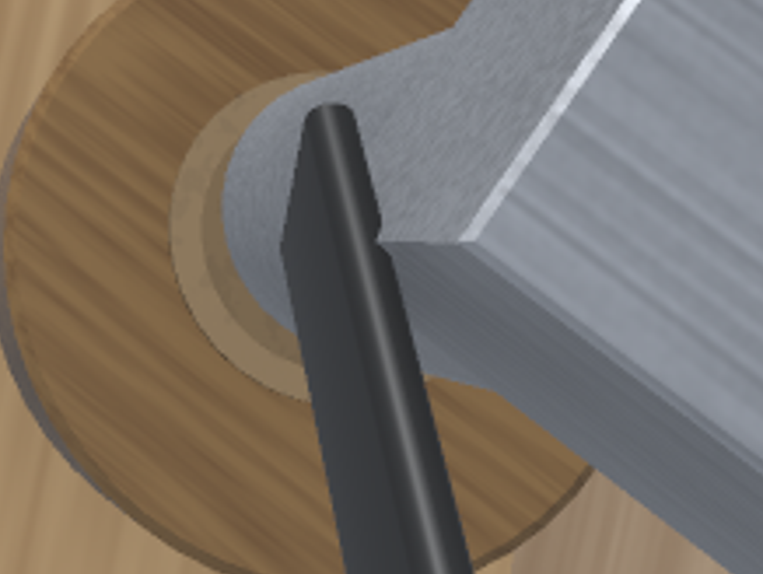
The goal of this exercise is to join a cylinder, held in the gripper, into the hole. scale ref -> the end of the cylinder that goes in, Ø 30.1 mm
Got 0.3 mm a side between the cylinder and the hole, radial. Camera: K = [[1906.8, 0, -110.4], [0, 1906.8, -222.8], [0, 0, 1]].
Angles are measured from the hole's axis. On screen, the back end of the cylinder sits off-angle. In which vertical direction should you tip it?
Up
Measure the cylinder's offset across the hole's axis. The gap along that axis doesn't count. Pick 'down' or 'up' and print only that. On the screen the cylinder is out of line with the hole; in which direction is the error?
up
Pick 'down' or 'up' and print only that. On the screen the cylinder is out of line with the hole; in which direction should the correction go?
down
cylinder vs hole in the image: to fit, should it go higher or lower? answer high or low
low
